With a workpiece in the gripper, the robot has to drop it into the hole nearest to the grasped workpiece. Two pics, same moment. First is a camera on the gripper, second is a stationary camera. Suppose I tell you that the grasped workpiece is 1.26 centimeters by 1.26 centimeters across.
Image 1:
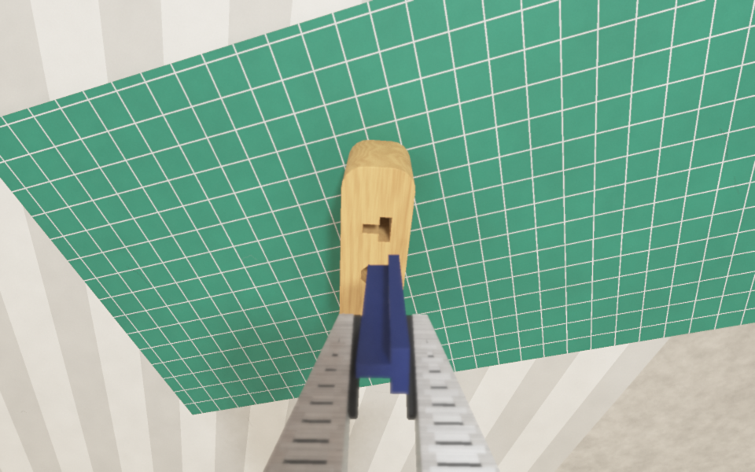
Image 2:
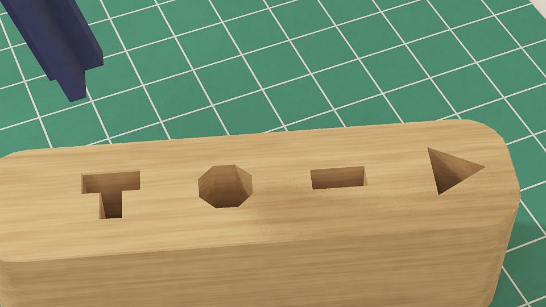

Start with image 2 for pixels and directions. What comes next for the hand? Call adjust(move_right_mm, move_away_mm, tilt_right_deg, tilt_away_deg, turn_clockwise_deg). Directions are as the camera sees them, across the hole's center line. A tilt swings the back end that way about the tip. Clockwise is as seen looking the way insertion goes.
adjust(2.4, -3.6, 14, -1, 4)
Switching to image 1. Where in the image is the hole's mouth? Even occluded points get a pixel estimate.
[376, 229]
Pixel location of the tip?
[383, 268]
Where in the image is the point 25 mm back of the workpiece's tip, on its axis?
[383, 295]
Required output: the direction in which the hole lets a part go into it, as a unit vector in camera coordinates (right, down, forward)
[0.01, -0.51, 0.86]
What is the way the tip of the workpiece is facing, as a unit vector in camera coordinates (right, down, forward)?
[0.02, -0.28, 0.96]
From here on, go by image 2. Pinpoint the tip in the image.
[77, 79]
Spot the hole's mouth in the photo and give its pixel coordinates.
[111, 194]
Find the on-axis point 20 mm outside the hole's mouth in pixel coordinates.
[100, 140]
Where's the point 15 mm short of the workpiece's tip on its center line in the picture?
[50, 33]
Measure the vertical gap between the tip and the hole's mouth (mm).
37
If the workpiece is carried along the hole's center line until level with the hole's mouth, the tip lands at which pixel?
[99, 185]
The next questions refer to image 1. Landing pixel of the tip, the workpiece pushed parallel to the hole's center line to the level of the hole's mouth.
[383, 224]
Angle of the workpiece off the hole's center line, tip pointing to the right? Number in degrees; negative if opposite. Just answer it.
0
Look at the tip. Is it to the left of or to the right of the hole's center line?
Right
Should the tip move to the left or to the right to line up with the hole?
Left
